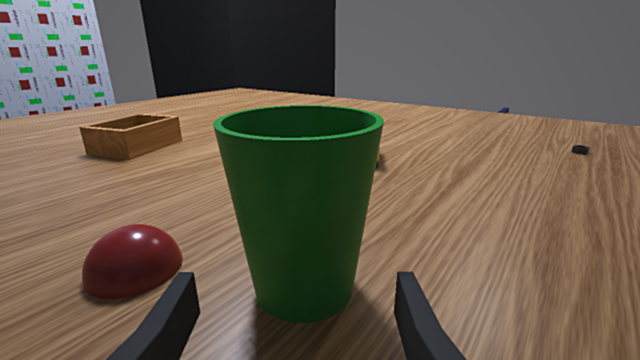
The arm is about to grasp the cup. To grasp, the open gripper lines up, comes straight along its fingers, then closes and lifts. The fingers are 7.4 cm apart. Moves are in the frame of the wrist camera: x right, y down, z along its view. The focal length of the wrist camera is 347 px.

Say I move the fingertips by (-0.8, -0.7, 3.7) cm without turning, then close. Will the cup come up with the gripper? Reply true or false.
false

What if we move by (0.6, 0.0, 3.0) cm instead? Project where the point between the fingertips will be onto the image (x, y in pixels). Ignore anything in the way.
(314, 271)
